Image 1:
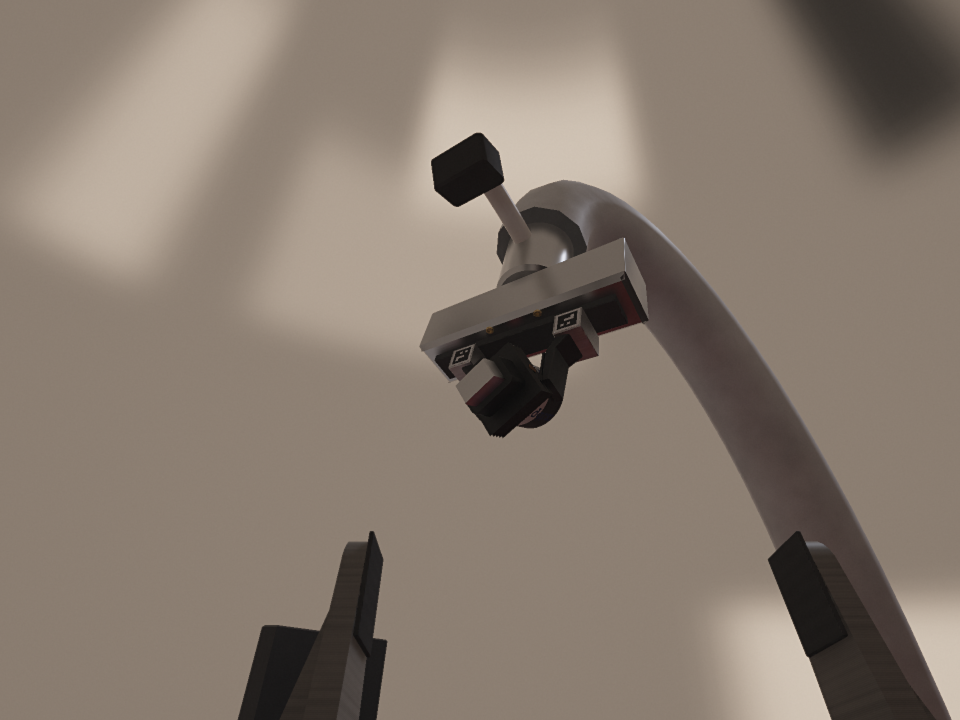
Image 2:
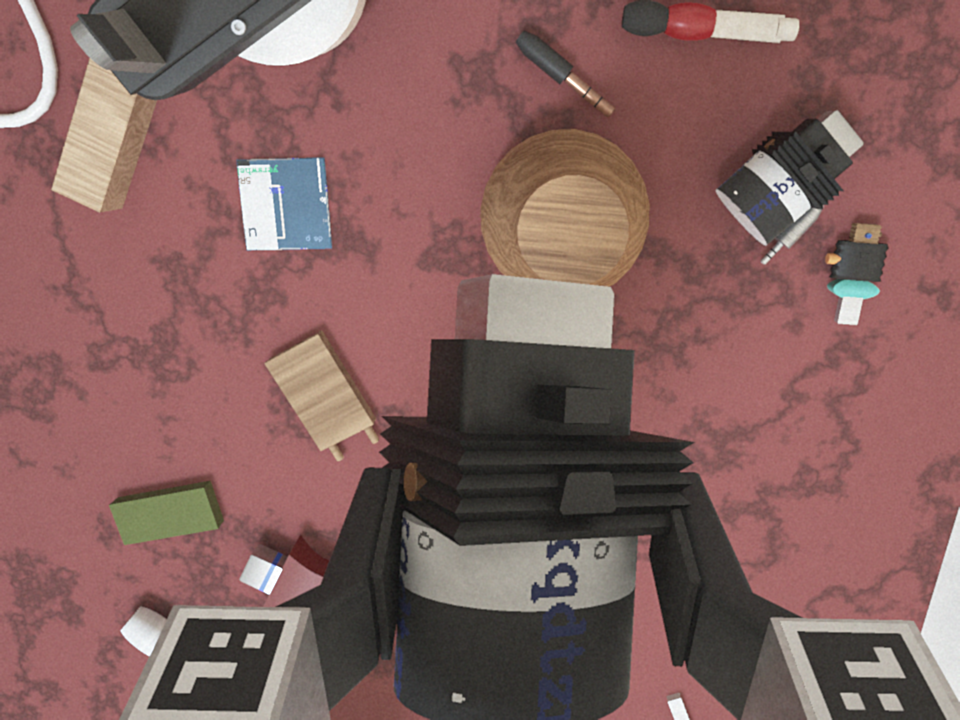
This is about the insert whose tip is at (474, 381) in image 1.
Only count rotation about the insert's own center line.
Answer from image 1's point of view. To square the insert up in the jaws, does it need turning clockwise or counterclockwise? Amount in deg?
26° clockwise

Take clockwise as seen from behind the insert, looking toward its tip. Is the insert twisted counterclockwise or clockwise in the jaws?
clockwise
